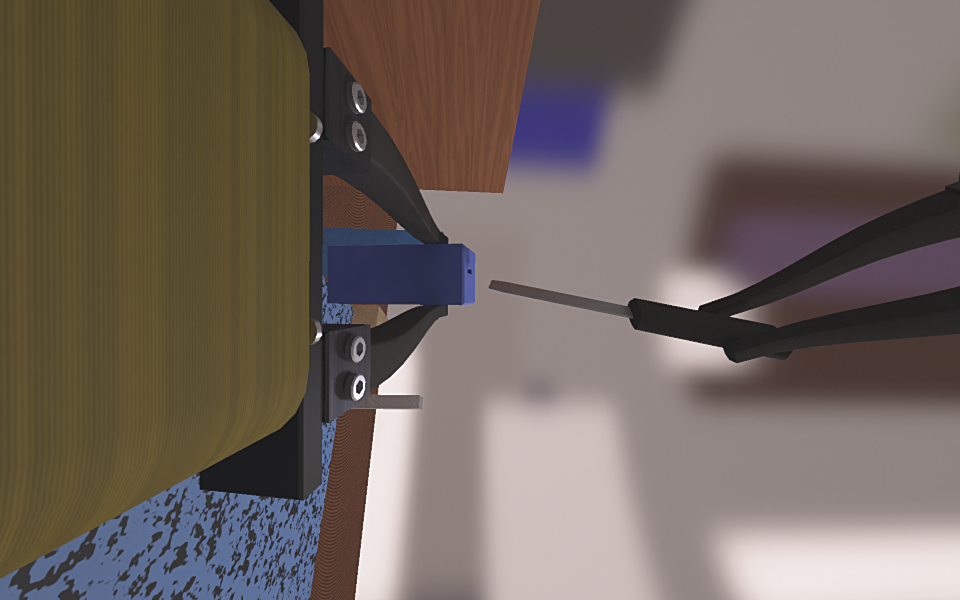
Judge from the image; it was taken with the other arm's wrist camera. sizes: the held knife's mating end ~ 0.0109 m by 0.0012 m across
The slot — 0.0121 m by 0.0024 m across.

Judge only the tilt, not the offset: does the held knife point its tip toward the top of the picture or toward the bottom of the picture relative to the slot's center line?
up
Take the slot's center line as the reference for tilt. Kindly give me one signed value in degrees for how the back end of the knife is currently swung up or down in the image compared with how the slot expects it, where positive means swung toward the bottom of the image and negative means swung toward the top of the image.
+11°
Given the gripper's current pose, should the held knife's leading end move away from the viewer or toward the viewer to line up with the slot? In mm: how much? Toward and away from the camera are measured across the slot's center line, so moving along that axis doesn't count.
Can't tell exactly from this view: probably between 3.0 mm toward and 9.0 mm away. I'd look again from closer, or from another side.
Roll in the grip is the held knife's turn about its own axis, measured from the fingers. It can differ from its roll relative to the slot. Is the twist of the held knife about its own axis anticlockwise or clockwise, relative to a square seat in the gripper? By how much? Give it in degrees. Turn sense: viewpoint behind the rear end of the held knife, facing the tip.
clockwise, 8 degrees
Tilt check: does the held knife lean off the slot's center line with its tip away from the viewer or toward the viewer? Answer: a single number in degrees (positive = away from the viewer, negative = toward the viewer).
-1
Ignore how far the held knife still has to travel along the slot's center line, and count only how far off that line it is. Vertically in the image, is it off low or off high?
Low
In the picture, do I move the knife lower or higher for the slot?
Move it higher in the picture.
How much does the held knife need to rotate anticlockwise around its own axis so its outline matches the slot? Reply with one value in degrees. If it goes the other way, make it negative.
-27
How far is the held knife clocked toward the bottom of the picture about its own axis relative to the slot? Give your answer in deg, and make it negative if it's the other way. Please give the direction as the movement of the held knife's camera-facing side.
27
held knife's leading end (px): (490, 283)
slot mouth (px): (469, 270)
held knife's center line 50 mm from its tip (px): (584, 303)
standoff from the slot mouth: 11.2 mm
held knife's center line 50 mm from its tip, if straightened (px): (586, 284)
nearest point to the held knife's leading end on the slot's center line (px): (490, 270)
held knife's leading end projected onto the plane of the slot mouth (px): (469, 283)
